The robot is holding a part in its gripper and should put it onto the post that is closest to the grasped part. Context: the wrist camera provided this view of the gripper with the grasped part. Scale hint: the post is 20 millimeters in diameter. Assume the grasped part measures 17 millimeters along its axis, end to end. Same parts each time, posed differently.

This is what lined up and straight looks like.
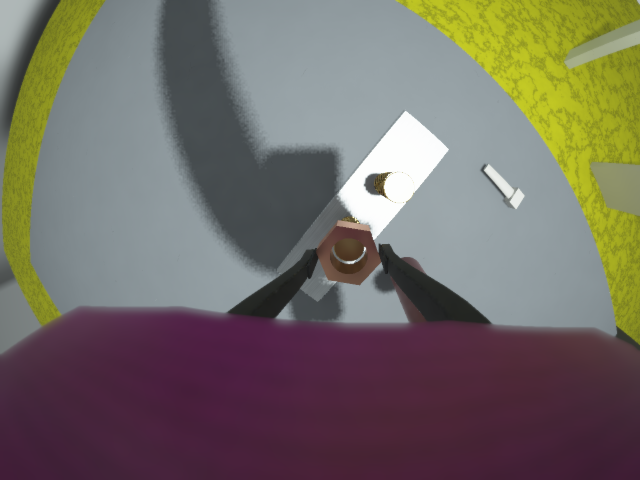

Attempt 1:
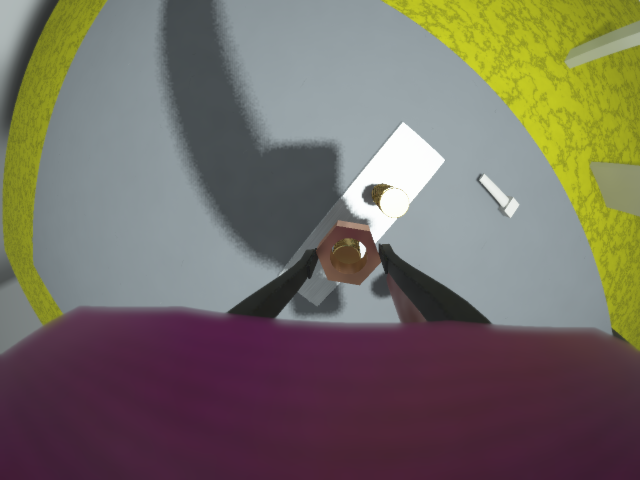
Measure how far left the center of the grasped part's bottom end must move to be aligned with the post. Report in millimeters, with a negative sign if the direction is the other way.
1
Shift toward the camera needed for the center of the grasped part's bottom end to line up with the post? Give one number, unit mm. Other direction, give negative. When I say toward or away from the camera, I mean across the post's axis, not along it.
-10
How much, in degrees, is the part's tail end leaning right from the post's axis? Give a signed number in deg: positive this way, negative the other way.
0.0

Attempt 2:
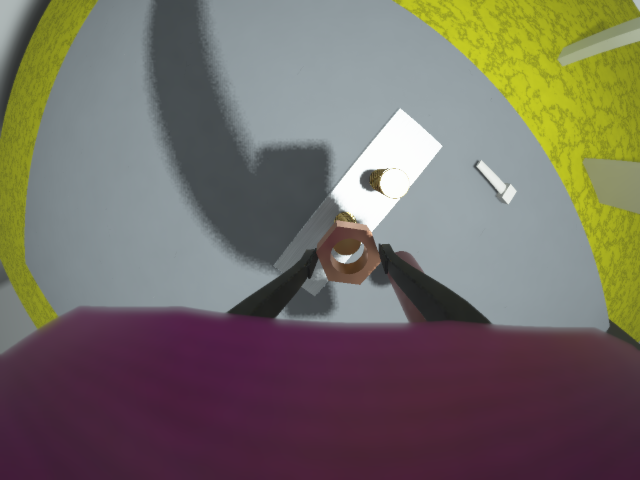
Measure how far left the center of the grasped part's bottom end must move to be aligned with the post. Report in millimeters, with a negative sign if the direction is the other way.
0
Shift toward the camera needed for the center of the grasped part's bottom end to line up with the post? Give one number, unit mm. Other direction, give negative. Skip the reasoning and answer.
2
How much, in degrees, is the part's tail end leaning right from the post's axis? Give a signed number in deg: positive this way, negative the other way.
3.2

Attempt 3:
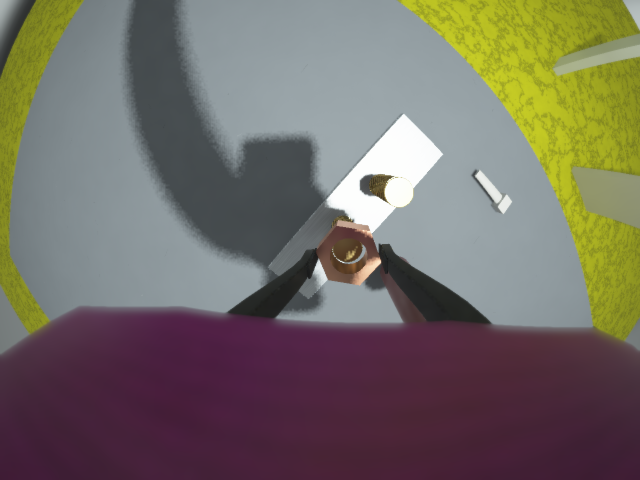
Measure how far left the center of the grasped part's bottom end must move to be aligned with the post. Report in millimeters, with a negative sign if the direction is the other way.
1
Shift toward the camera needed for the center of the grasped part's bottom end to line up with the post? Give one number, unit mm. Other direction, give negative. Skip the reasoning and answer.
-2
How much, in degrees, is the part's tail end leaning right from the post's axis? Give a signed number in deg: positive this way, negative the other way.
-4.1

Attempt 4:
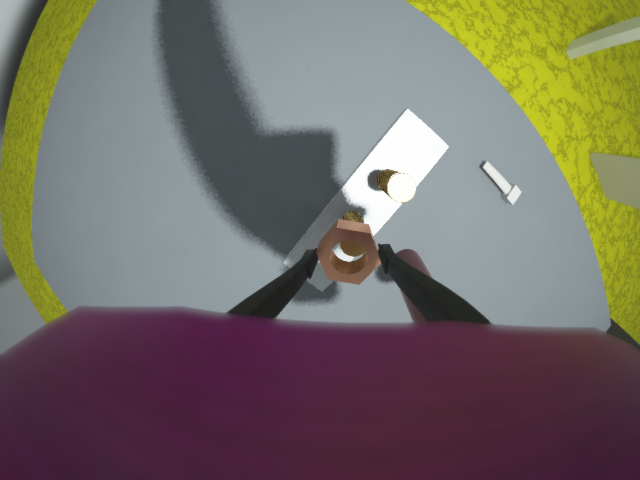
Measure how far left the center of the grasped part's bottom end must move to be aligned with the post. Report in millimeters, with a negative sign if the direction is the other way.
-3
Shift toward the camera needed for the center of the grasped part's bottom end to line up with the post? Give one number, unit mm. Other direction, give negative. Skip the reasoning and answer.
-2
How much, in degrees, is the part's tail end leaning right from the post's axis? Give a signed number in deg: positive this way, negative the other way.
-1.2

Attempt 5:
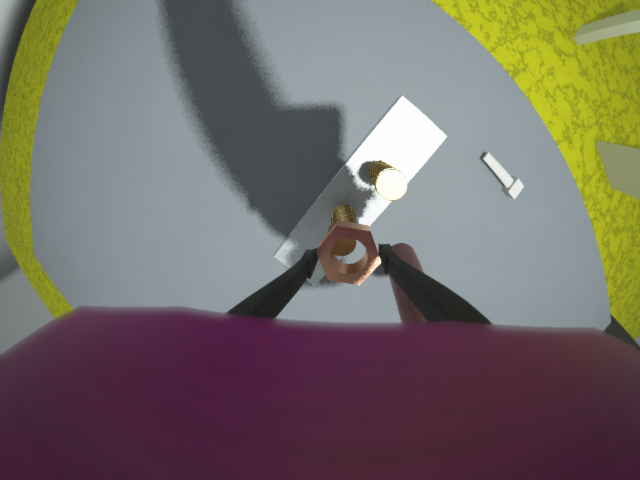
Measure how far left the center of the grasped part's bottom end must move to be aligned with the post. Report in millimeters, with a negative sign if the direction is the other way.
5
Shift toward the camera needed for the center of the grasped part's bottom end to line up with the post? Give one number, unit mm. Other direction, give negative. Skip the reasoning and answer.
1

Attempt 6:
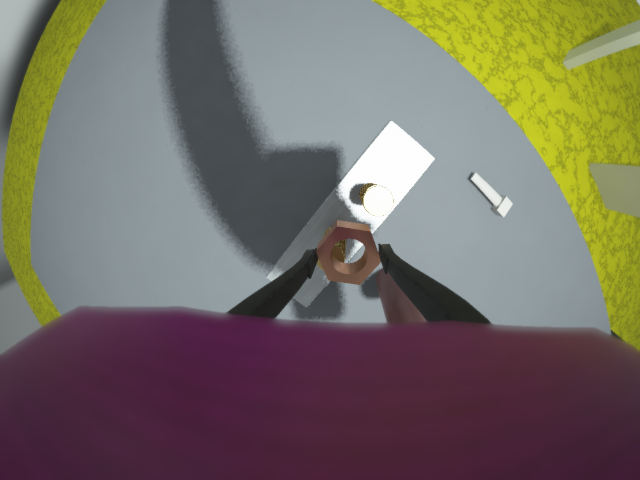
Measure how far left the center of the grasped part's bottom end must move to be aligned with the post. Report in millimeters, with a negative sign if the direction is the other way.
10
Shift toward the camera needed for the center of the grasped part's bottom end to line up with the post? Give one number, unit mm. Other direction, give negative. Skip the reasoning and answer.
-11
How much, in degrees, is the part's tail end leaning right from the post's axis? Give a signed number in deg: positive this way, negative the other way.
2.4

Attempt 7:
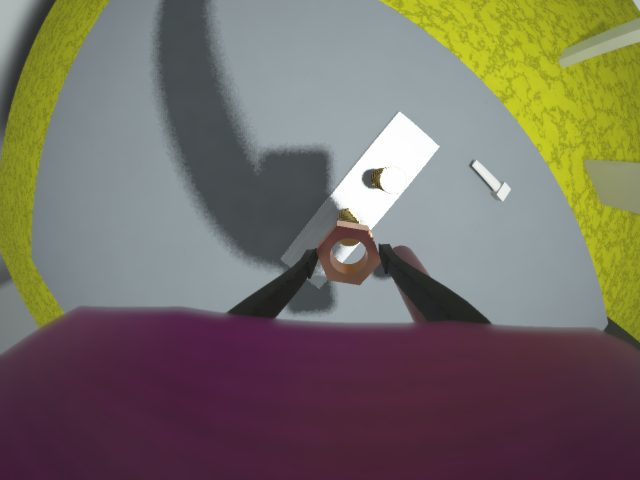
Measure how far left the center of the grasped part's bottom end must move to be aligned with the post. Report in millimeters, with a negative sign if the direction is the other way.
-1
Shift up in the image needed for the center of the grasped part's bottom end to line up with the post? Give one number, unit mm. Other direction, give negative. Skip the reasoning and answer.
4
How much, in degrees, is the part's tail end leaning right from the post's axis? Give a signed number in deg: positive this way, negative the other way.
-0.4
